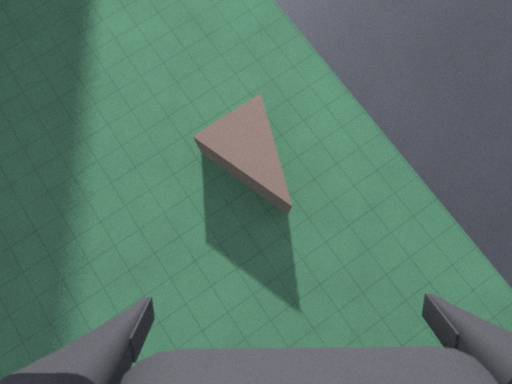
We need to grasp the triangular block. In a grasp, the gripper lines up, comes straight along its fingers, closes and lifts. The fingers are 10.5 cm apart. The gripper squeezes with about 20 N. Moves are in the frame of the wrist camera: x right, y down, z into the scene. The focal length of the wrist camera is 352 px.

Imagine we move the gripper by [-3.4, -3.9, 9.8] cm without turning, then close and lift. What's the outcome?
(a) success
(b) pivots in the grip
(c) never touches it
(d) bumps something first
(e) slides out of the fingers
a
